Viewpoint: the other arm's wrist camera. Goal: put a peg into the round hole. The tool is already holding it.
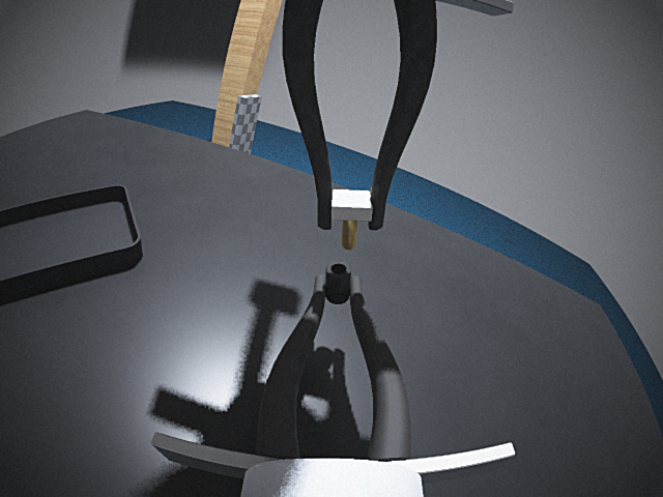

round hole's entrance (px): [338, 268]
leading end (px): [348, 248]
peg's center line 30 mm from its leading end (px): [351, 199]
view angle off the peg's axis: 55.0°
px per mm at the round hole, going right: 1.7
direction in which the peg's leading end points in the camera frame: [-0.02, 0.82, 0.58]
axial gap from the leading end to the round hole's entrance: 14 mm
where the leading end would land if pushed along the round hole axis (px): [347, 267]
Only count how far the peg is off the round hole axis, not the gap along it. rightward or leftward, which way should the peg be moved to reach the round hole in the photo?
leftward
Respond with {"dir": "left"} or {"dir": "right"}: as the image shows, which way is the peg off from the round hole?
{"dir": "right"}
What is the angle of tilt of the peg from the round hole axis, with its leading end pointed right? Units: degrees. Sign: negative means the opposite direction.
-0.4
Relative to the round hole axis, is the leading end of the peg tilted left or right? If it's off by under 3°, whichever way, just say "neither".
neither
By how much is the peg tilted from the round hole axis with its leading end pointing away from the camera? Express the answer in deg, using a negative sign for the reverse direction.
-1.7
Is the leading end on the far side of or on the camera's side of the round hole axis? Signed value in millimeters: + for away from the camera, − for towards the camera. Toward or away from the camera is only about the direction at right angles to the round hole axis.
2
